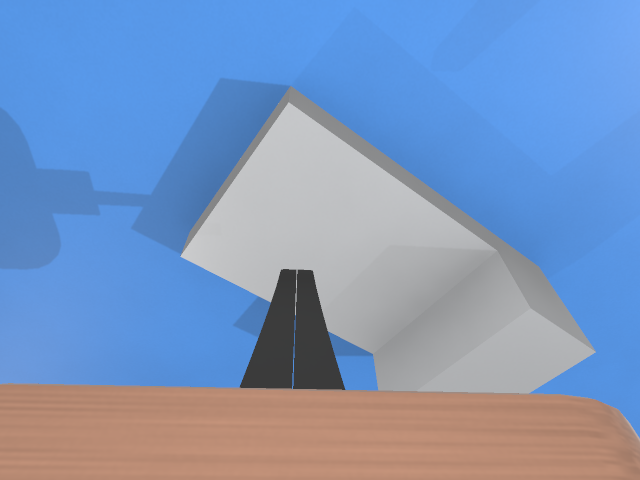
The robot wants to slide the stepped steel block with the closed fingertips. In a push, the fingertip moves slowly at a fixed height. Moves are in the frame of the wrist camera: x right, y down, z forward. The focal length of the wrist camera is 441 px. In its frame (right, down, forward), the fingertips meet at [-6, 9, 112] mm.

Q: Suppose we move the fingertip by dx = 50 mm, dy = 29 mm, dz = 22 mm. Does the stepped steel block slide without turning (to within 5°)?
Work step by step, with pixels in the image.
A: The push goes from [296, 274] to [466, 362].
In the image, it goes mostly right.
The center of mass is at [406, 292]. Projected to the push's height, it's at [417, 335].
The push's line passes through the center of mass.
Pushing right, through the center of mass, slides it with almost no turn.
Answer: Yes.

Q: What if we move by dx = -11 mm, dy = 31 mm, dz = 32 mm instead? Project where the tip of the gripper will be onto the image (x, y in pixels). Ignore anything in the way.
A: [267, 361]

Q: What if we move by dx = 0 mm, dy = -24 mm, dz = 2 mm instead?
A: [297, 181]
